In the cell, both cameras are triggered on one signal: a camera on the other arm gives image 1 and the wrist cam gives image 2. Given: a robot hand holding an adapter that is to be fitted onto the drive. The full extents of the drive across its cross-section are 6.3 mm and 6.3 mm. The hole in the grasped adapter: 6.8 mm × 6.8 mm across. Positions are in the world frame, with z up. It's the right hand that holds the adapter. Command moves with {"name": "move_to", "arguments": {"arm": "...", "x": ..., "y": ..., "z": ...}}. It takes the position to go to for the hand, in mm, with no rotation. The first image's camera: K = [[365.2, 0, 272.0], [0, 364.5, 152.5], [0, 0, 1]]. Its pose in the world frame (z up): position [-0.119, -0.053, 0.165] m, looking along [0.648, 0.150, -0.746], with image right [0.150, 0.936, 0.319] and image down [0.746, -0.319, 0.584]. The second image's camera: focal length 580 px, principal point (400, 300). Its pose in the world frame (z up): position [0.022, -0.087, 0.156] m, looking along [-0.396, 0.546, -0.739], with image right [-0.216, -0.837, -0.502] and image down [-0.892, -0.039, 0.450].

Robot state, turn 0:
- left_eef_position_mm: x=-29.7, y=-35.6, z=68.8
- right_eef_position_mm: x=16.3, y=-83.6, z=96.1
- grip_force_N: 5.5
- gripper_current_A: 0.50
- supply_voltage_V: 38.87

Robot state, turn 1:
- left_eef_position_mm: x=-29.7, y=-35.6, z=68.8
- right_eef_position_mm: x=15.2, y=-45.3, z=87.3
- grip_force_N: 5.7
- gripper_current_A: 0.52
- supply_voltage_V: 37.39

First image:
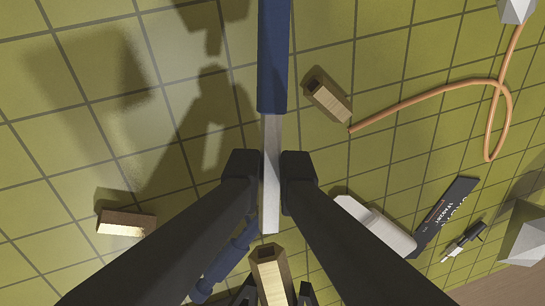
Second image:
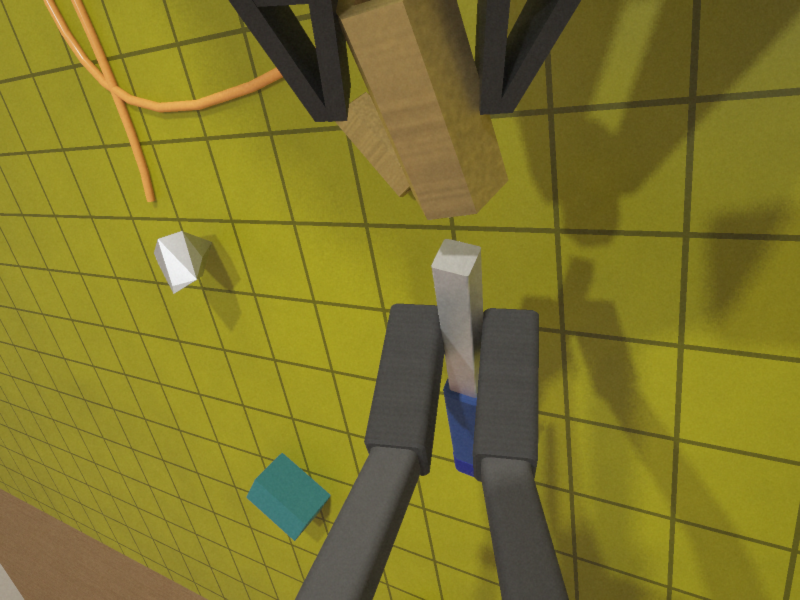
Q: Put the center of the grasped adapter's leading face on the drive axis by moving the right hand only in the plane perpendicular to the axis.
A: {"name": "move_to", "arguments": {"arm": "right", "x": 13.5, "y": -45.4, "z": 90.9}}
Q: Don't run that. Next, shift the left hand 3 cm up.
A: {"name": "move_to", "arguments": {"arm": "left", "x": -29.7, "y": -35.6, "z": 98.8}}
